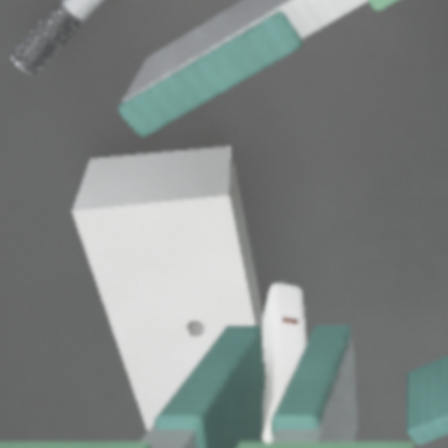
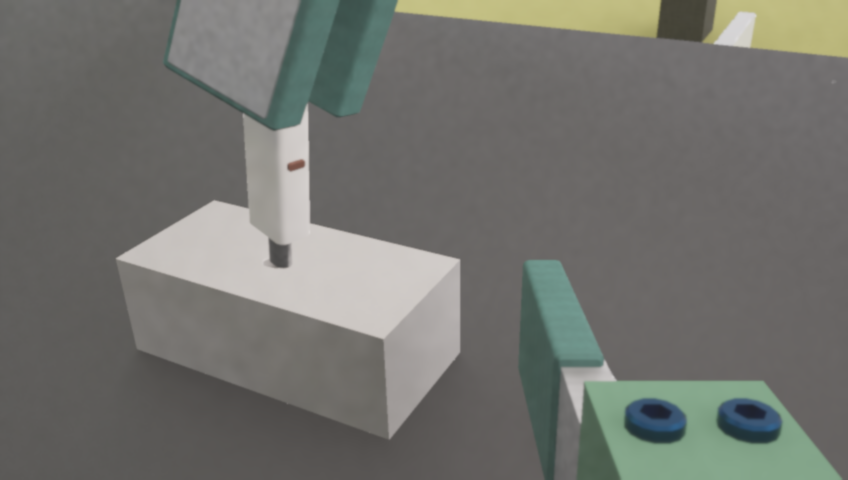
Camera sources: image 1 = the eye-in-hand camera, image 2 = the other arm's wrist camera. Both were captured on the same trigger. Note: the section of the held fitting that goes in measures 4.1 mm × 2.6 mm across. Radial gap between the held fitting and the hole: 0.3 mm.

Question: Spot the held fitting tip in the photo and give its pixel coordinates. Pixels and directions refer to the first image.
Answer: (281, 290)
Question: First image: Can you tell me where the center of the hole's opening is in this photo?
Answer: (195, 329)
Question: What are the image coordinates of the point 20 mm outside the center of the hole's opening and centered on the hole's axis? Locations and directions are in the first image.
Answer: (190, 396)
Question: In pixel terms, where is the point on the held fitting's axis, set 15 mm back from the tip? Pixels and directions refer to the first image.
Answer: (283, 335)
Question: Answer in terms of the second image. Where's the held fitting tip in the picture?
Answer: (280, 262)
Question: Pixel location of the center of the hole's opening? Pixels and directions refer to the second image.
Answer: (274, 262)
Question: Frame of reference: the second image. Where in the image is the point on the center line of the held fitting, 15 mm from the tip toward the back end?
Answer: (277, 169)
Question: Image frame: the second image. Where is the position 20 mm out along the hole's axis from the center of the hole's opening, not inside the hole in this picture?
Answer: (261, 161)
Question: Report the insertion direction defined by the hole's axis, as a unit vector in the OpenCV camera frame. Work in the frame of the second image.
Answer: [0.02, 0.88, 0.48]
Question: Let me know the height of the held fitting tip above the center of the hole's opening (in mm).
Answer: 14.8
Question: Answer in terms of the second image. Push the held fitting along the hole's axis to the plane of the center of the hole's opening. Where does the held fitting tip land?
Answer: (290, 344)
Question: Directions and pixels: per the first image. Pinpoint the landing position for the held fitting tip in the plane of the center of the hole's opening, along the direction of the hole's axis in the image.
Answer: (279, 246)
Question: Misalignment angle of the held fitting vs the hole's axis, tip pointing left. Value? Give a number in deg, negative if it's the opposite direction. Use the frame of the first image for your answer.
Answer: -1
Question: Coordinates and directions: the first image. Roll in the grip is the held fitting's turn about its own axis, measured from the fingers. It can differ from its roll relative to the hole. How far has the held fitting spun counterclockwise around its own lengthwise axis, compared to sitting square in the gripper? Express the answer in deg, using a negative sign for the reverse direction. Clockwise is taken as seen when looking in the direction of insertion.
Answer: -18
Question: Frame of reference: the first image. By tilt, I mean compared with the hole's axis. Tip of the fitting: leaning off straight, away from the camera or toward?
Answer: Away
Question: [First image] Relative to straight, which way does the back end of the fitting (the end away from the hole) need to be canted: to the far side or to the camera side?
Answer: Far side
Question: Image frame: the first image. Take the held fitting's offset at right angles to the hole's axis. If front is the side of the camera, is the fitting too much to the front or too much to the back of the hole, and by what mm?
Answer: Too much to the front, 21.1 mm.
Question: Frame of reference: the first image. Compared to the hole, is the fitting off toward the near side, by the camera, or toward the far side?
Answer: Toward the near side, 21.1 mm.
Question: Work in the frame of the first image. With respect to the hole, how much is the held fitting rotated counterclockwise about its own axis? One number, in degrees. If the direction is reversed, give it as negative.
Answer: -20
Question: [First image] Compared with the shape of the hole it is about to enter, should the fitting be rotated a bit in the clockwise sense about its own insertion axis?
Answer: No
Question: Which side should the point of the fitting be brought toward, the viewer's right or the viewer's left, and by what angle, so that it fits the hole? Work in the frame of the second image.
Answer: The viewer's right, 4°
